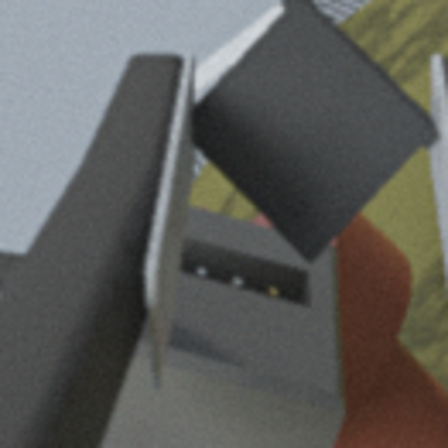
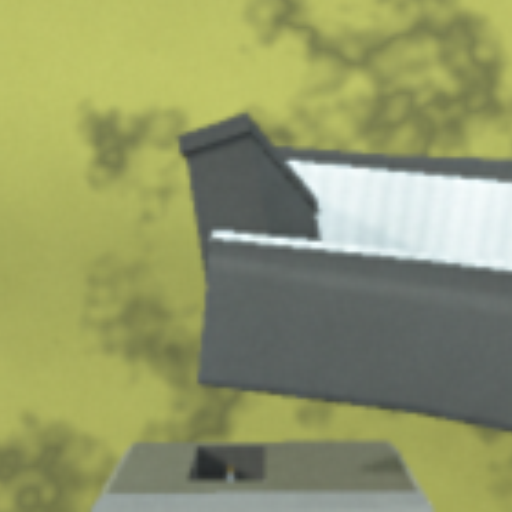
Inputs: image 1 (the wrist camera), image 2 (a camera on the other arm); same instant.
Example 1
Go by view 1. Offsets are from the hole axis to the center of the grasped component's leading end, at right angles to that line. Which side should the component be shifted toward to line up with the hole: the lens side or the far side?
the far side
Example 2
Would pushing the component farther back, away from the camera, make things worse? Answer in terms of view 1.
No
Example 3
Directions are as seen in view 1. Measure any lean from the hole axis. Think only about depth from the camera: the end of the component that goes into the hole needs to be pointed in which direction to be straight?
Away from the camera
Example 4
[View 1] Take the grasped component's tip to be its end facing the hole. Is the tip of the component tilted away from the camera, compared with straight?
No
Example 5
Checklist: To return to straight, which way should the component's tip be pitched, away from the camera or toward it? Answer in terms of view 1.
The tip should be pitched 13° away from the camera.
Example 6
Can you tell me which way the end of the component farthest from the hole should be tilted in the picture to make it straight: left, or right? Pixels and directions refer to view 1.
Left
